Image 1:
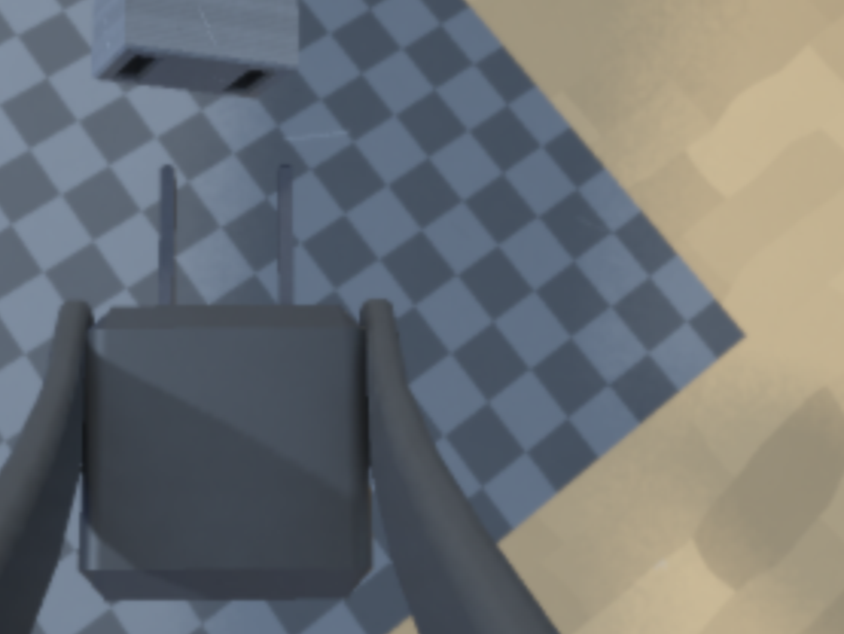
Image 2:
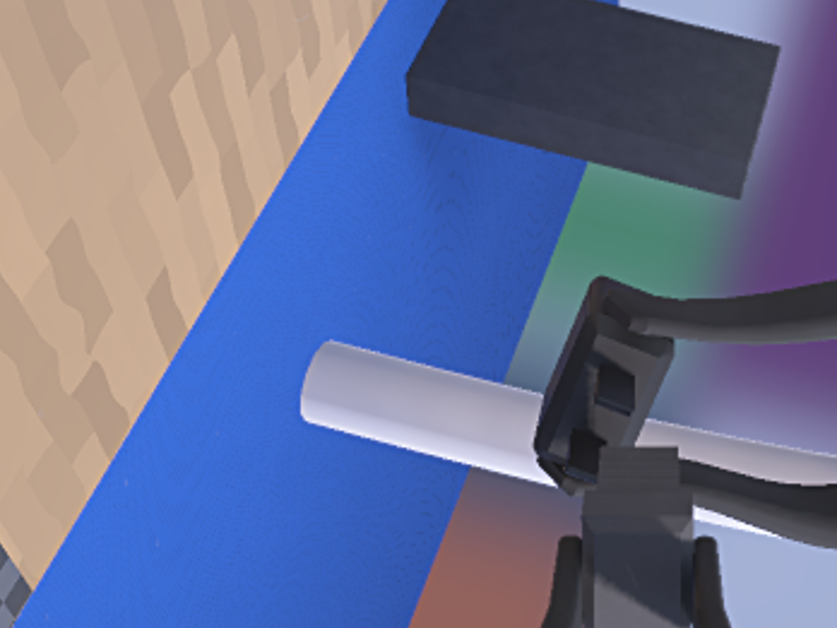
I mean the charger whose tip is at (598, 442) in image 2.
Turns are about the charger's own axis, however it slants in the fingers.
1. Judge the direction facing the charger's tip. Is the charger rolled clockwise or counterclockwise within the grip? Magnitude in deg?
0°
